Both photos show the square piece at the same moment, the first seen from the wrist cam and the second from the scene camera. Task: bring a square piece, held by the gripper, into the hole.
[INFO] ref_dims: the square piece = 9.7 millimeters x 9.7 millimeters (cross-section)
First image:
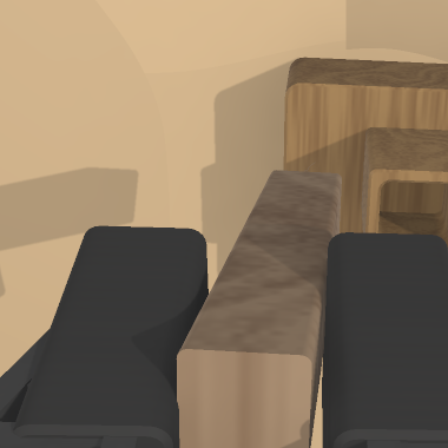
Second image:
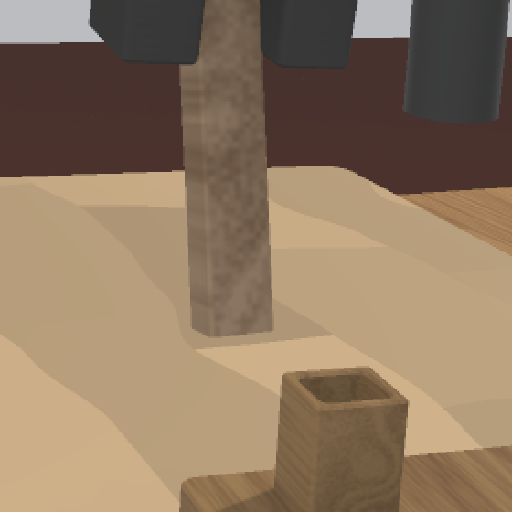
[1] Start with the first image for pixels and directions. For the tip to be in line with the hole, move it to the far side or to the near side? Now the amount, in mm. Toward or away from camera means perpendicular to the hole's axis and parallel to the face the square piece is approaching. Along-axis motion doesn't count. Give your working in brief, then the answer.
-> The first image: tip at x=305, y=206, hole at x=416, y=218
The second image: tip at x=232, y=329, hole at x=344, y=385
Let g be the gap along the axis, d the offset away from the first image's camera, and s the offset to the right in the first image
s ≈ -15.7 mm
In the first image it looks -4.3 mm out along the axis: 0.42 g + 0.9 d + 0.12 s = -4.3
In the second image it looks 6.7 mm out along the axis: 0.94 g - 0.3 d + 0.18 s = 6.7
Solving: g = 8.1 mm, d = -6.5 mm
Answer: Far side, 6.5 mm
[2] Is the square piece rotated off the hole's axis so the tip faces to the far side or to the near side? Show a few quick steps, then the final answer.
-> If it were straight, the square piece would be seen about 24° from end-on
It's seen about 14° from end-on
Its tail end leans 24 - 14 = 10° to the near side, so its tip points to the far side
Answer: Far side
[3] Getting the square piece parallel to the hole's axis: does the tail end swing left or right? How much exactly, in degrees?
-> Right, 1 degree
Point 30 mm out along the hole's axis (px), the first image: x=434, y=323
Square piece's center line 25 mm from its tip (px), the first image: x=289, y=257
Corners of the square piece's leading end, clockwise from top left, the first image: x=270, y=169, x=342, y=173, x=338, y=242, x=268, y=238
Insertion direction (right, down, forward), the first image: [-0.01, -0.47, 0.88]
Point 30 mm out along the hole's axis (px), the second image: x=360, y=187
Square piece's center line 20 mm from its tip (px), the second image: x=226, y=191
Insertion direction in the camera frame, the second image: [-0.07, 0.97, 0.22]
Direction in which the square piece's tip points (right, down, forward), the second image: [0.04, 1.00, 0.07]
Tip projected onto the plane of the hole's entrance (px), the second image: x=229, y=382
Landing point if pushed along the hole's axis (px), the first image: x=306, y=183
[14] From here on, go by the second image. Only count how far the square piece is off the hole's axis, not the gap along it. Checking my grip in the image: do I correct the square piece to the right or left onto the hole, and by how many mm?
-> Right, 16.9 mm
